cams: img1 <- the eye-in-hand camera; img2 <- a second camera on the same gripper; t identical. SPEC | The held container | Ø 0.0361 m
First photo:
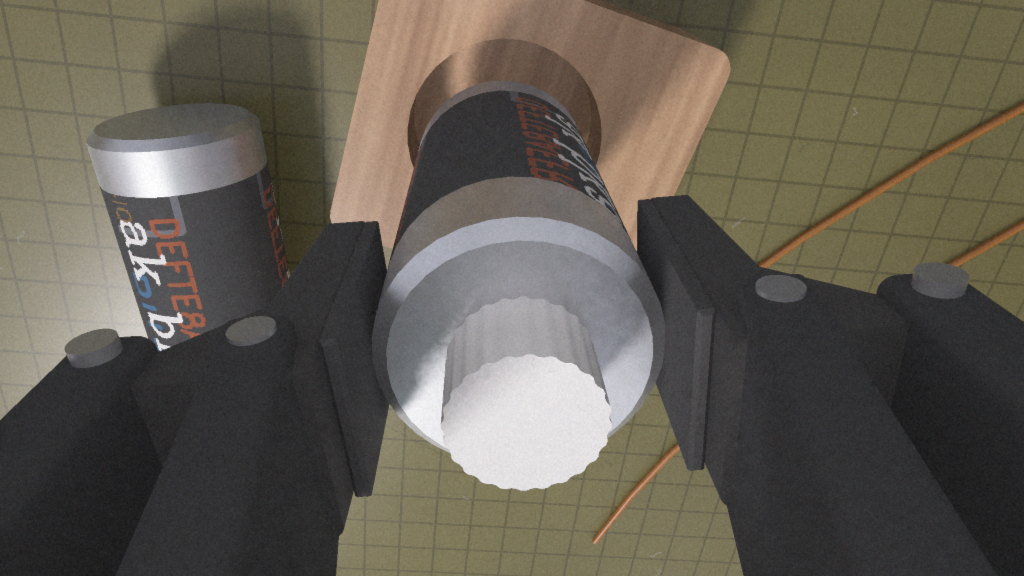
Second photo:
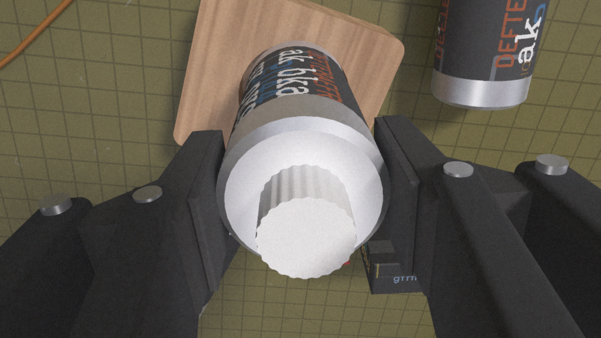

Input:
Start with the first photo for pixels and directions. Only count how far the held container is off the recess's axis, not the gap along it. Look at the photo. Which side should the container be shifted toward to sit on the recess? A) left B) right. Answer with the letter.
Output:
B
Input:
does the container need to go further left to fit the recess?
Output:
no
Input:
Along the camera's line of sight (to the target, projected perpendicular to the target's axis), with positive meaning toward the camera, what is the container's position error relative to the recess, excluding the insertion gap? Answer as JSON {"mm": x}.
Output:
{"mm": -4.4}
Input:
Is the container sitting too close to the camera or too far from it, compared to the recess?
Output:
Too far
